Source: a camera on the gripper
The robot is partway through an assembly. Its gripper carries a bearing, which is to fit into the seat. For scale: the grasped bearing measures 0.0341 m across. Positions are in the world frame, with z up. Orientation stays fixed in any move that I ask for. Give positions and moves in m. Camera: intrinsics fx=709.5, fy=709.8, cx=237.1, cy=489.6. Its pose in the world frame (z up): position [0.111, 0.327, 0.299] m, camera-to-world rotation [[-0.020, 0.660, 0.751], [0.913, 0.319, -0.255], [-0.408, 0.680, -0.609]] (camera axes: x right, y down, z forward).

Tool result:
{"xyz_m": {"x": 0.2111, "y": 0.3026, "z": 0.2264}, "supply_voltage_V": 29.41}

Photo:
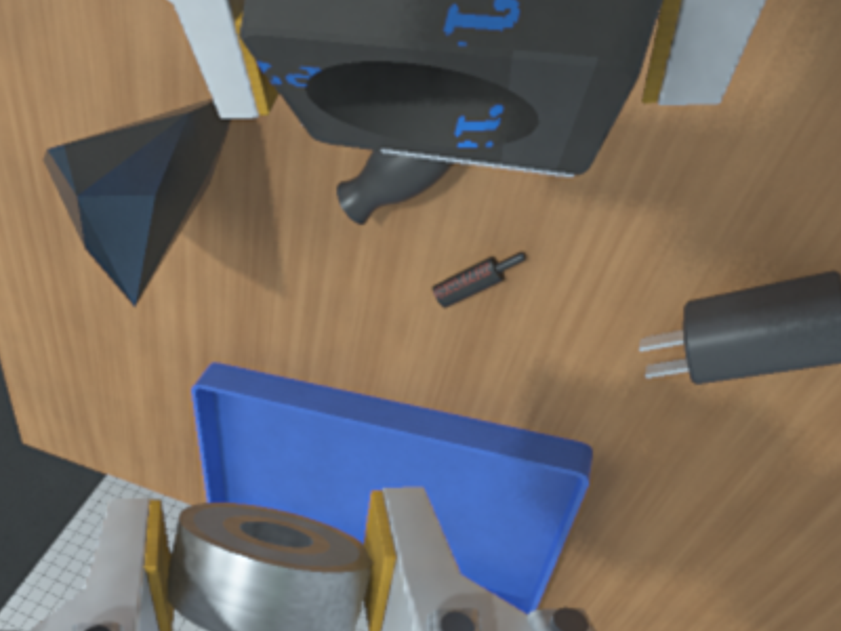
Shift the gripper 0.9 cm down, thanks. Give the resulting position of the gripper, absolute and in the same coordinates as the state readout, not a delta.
{"x": 0.2111, "y": 0.3026, "z": 0.2174}

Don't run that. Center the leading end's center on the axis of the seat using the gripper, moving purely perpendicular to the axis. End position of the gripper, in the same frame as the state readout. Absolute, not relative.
{"x": 0.2120, "y": 0.3089, "z": 0.2246}
